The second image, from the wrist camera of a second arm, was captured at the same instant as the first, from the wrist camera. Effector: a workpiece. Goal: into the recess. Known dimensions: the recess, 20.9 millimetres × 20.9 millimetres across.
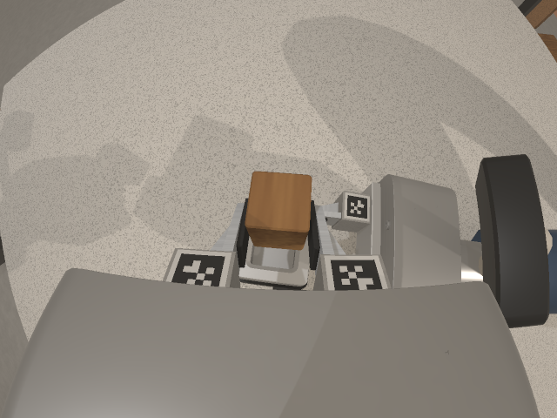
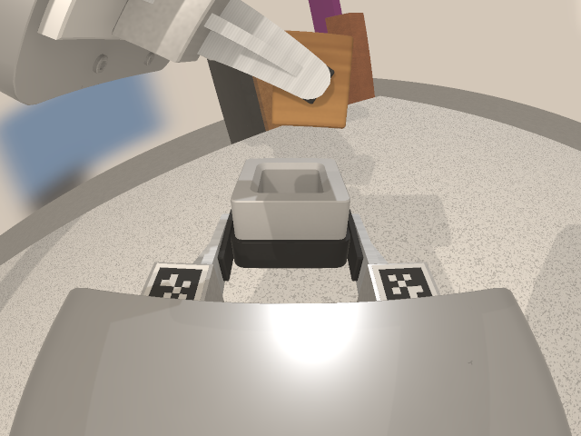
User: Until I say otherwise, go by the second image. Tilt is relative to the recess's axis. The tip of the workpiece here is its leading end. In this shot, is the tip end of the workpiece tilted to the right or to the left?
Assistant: It's tilted to the left.
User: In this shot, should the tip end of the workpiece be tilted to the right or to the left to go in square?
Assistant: It should be tilted to the right.
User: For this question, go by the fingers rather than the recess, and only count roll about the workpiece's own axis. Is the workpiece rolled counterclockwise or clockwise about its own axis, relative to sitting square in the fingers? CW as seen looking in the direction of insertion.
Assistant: clockwise
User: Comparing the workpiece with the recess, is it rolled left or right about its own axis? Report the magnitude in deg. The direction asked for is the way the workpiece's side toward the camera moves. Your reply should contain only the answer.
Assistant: right, 2 deg
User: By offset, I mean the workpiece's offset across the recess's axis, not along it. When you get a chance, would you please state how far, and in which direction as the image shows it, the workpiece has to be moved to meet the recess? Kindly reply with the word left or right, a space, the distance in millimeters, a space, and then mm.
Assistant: left 5 mm
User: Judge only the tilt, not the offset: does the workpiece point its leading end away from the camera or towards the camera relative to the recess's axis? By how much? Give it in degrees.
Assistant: towards, 1 deg
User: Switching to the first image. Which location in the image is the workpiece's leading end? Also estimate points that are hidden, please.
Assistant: [280, 224]
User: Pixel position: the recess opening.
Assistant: [274, 244]
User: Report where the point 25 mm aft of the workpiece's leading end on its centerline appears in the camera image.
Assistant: [279, 200]
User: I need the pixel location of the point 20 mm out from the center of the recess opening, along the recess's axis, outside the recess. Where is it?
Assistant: [273, 235]
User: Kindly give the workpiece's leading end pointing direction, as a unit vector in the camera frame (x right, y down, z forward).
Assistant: [0.01, 0.37, 0.93]
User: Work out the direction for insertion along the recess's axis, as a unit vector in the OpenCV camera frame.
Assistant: [-0.01, 0.33, 0.95]
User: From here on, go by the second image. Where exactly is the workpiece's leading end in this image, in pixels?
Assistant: [306, 120]
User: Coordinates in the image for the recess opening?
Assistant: [290, 175]
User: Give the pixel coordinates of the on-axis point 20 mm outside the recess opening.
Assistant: [290, 117]
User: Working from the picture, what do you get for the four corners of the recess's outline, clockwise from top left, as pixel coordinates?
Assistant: [262, 164], [318, 164], [324, 189], [256, 189]
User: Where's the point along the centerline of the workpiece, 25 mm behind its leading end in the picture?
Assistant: [311, 38]
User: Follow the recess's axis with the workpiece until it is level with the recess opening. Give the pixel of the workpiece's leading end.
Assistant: [304, 178]
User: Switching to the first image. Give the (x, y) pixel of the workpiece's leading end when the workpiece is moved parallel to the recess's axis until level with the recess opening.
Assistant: [279, 235]
